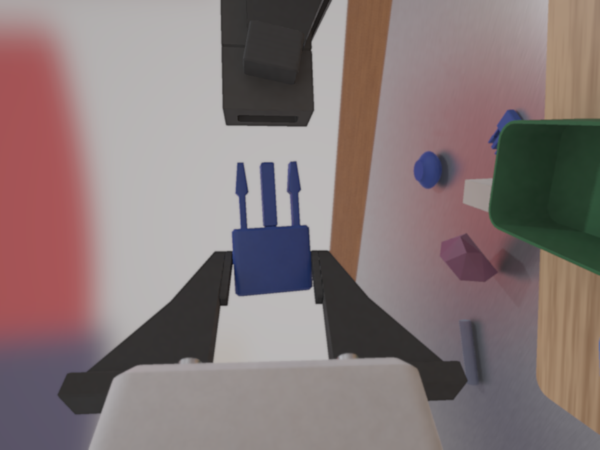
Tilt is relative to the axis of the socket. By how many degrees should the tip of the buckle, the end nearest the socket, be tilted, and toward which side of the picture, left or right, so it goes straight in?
2° to the right
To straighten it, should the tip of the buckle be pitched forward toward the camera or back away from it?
The tip should be pitched back away from the camera.
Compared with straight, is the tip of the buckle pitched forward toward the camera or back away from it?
The tip is pitched forward toward the camera.
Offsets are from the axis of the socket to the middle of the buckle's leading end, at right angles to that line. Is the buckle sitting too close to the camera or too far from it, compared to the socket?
Too close
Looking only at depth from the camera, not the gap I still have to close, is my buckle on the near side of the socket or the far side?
It's on the near side.
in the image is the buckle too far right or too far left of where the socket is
too far left
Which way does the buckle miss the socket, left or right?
left
